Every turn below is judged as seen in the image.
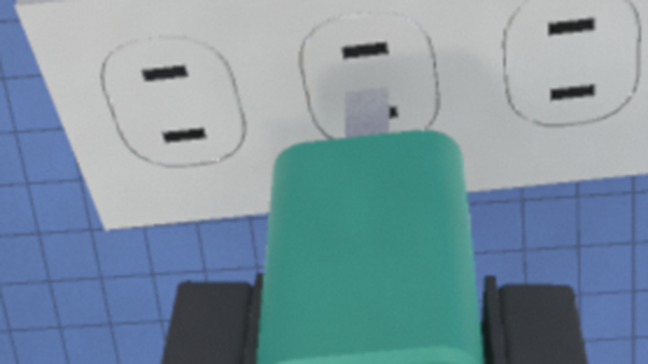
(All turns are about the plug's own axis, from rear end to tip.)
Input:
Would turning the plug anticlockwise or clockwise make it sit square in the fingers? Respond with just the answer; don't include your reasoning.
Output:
Clockwise
